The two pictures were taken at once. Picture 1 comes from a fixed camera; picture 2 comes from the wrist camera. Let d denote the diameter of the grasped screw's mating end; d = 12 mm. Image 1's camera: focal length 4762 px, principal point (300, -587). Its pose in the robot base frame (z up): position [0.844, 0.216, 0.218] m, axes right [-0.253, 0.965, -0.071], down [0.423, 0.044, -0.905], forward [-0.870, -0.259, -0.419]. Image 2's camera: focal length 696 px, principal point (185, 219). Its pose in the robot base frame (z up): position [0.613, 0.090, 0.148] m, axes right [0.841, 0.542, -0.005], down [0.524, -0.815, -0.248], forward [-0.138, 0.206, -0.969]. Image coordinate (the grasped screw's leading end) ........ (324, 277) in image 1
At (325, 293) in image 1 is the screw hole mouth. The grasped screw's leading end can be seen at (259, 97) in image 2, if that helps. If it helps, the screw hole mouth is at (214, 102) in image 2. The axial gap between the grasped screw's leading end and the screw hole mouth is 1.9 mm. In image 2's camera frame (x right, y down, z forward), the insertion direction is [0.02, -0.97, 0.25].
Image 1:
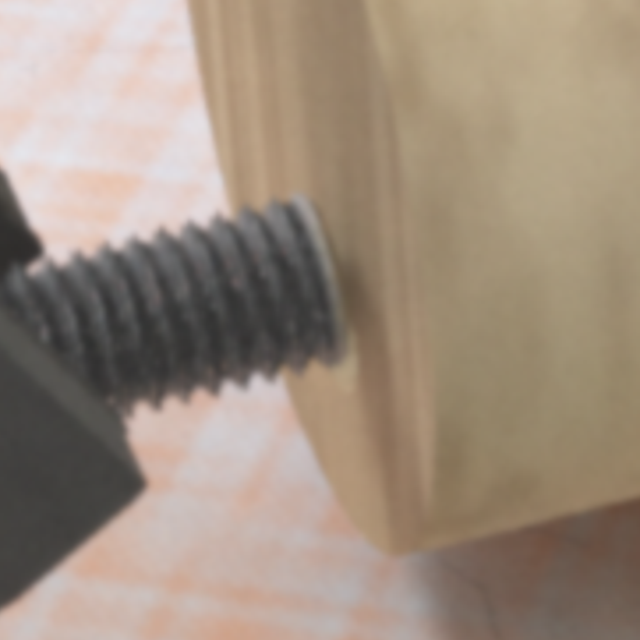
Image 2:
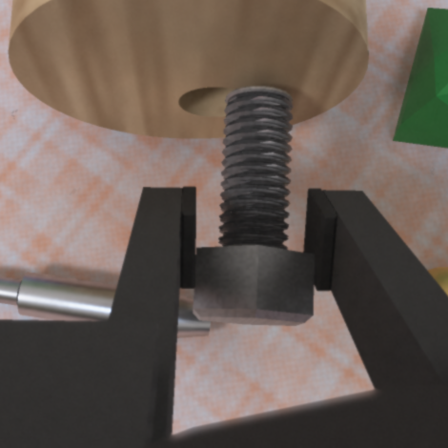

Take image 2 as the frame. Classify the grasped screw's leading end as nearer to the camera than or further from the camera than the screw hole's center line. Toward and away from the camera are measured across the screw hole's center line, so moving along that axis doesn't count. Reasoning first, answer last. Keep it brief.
Image 2: tip at (259, 97), screw hole at (214, 102)
Image 1: tip at (324, 277), screw hole at (325, 293)
Let g be the gap along the axis, d the offset away from image 2's camera, and s the offset to the right in image 2
s ≈ 7.9 mm
In image 2 it looks -0.9 mm out along the axis: 0.91 g + 0.4 d - 0.01 s = -0.9
In image 1 it looks -1.0 mm across the axis (down is positive): 0.84 d + 0.54 s = -1.0
Solving: g = 1.9 mm, d = -6.3 mm
Answer: nearer
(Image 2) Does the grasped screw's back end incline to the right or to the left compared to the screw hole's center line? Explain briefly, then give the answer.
Tip at (259, 97)
30 mm back along its center line: (252, 269)
If it were straight, that would be at (260, 268)
The difference has a component of 8.2 px to the left
At about 6.12 px/mm, that's 8.2 / 6.12 = 1.3 mm
Its back end leans asin(1.3 / 30) = 2° that way, so its tip points to the right
Answer: left
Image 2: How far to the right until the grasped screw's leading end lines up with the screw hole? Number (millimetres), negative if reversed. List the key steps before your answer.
Tip at (259, 97), screw hole at (214, 102)
Gap along the axis ≈ 1.9 mm
Pushed straight in, it lands at (258, 87)
Its miss has a component of 44.1 px to the right
Scale that way ≈ 5.59 px/mm
Offset = 44.1 / 5.59 = 7.9 mm
Answer: -7.9
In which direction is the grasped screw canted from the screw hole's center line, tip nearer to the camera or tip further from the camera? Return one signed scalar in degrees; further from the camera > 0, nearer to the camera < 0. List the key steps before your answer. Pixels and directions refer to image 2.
Tip at (259, 97)
30 mm back along its center line: (252, 269)
If it were straight, that would be at (260, 268)
The difference has a component of 1.5 px further from the camera
At about 1.11 px/mm, that's 1.5 / 1.11 = 1.4 mm
Its back end leans asin(1.4 / 30) = 3° that way, so its tip points nearer to the camera
Answer: -3
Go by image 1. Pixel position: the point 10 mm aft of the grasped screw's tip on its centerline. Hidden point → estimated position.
(177, 314)
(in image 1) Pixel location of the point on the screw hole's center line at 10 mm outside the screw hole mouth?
(183, 327)
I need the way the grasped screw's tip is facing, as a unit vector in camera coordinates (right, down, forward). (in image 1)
[0.96, -0.21, 0.18]
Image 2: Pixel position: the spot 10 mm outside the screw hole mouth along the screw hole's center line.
(214, 154)
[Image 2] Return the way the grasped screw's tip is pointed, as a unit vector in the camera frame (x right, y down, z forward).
[0.06, -0.98, 0.20]
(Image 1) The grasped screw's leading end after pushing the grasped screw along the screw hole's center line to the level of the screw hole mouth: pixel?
(352, 270)
